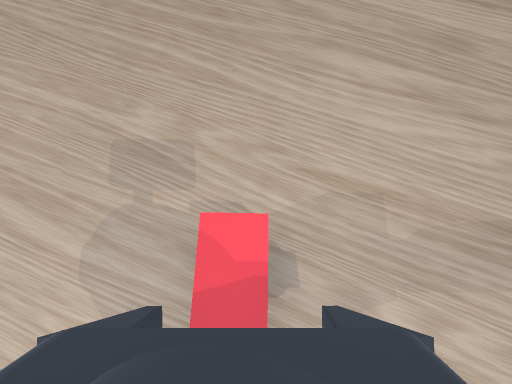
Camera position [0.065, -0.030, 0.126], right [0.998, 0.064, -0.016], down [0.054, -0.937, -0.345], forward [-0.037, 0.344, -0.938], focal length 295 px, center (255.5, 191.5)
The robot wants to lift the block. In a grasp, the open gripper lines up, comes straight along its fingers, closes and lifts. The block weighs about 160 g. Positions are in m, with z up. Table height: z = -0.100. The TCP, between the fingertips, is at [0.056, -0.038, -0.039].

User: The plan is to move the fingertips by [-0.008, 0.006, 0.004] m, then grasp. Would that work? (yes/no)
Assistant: no
